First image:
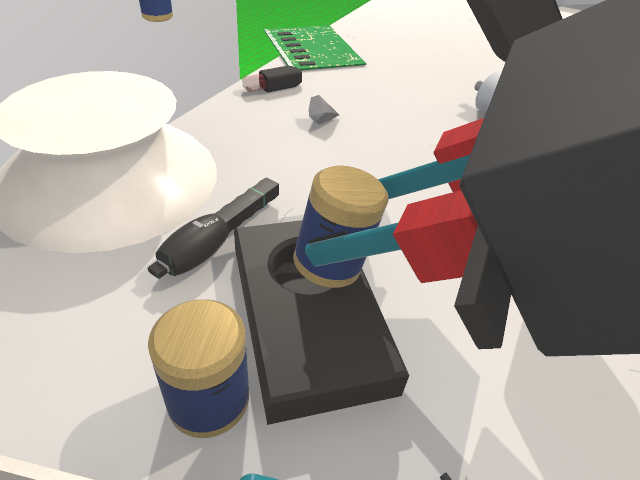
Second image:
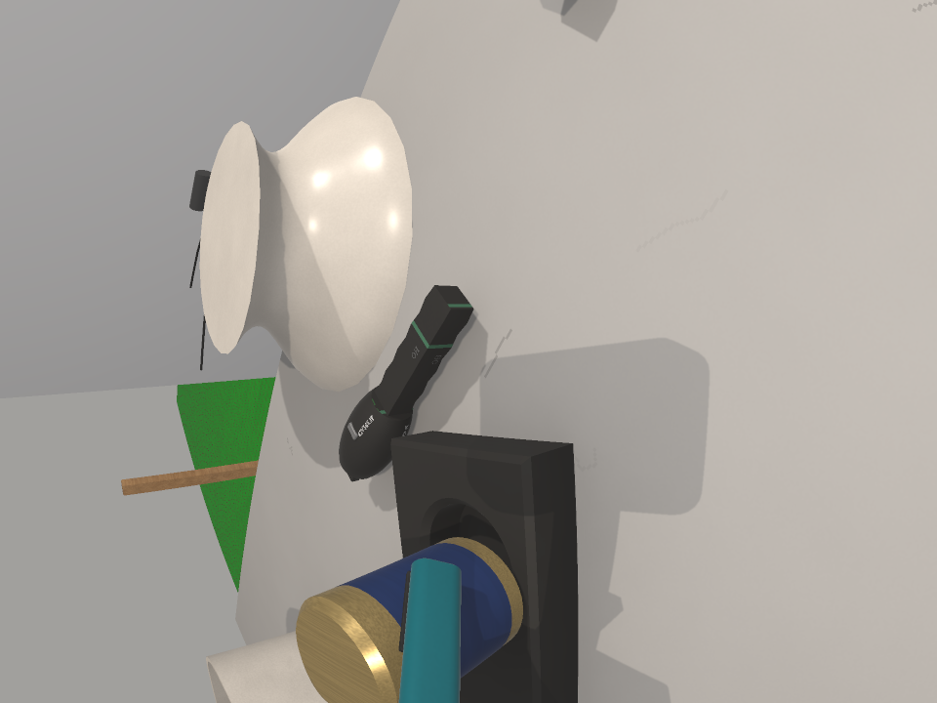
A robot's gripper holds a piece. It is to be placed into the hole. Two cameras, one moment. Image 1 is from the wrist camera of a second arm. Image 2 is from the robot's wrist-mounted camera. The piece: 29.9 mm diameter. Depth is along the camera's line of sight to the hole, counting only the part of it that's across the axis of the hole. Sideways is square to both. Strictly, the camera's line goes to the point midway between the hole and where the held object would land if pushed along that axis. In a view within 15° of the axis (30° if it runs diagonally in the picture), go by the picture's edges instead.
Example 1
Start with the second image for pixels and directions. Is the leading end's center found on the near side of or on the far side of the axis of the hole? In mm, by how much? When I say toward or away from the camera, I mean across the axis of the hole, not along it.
Near side, 4 mm

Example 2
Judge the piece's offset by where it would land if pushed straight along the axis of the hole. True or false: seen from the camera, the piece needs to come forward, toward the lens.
False

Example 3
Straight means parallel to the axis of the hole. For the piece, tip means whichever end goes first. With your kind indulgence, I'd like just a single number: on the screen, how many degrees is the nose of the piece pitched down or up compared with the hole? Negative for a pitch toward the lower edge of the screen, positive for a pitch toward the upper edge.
+5°

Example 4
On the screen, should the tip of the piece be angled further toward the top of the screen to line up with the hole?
No

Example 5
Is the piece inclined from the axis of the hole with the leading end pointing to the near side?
No

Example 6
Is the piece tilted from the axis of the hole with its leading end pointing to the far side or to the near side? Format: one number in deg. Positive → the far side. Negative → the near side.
8
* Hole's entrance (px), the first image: [308, 263]
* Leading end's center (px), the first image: [326, 265]
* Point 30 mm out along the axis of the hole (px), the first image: [311, 212]
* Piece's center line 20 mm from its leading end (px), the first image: [337, 231]
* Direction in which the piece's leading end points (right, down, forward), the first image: [-0.21, 0.75, 0.63]
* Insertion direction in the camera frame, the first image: [-0.06, 0.74, 0.68]
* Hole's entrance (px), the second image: [462, 564]
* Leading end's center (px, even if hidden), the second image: [476, 590]
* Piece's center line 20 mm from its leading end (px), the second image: [419, 624]
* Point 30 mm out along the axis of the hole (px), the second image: [361, 603]
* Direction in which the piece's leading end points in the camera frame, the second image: [0.62, -0.04, 0.78]
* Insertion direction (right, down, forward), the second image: [0.74, -0.05, 0.67]
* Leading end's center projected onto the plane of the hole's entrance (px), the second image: [482, 587]
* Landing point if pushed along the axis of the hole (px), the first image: [325, 268]

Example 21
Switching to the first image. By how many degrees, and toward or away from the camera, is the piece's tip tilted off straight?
3 degrees, toward the camera.

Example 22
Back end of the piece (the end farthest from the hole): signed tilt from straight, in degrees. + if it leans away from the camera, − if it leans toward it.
3°
